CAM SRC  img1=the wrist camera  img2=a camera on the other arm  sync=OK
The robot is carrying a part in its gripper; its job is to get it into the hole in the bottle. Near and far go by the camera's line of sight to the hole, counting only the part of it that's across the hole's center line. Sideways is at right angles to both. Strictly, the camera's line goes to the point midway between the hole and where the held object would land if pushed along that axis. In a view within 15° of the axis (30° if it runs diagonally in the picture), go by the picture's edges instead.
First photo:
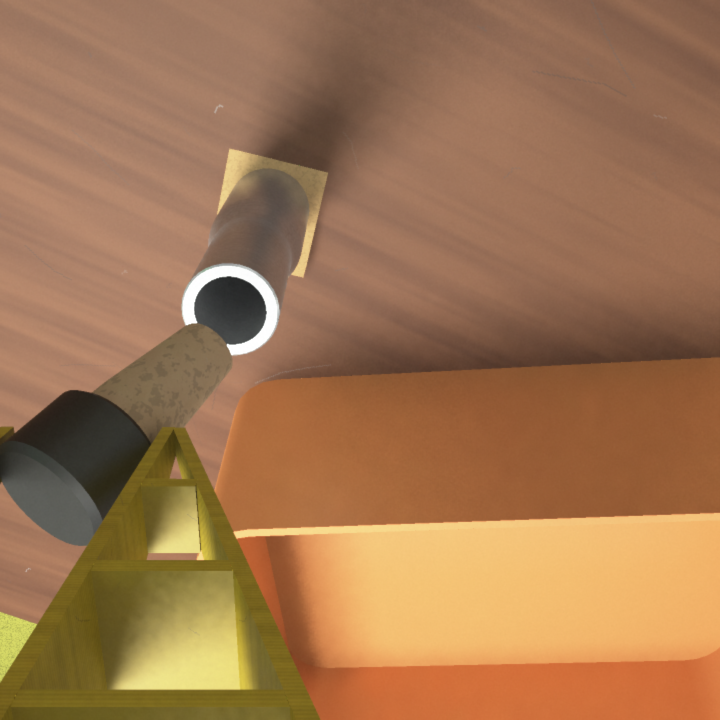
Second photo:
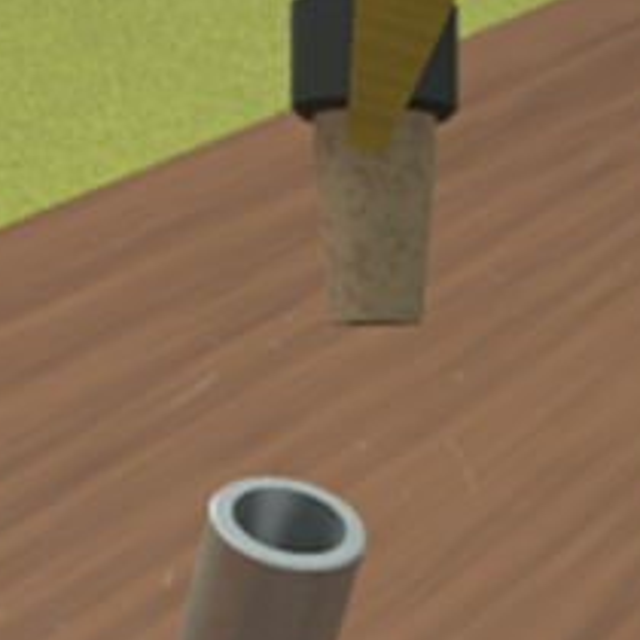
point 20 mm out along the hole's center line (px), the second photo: [327, 378]
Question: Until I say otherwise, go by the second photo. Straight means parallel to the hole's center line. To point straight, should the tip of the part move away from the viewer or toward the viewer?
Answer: away
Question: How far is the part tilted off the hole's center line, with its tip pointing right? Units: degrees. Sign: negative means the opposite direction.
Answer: 16
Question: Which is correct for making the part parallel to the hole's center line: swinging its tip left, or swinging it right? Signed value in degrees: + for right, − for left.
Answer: -16
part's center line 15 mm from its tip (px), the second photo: [375, 190]
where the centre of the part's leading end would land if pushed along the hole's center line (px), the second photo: [320, 528]
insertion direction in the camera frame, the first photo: [-0.01, -0.39, 0.92]
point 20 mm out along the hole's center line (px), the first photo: [215, 350]
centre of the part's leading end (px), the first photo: [206, 349]
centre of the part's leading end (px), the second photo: [376, 323]
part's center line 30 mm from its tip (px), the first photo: [78, 468]
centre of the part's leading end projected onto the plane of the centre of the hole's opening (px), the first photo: [229, 292]
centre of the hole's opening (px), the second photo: [289, 520]
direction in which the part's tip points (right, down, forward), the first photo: [0.49, -0.57, 0.66]
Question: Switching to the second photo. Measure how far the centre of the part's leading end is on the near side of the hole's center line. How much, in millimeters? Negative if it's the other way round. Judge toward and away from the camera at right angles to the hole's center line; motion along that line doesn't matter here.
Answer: 0.0
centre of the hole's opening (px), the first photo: [230, 311]
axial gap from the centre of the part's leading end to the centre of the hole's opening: 28.6 mm
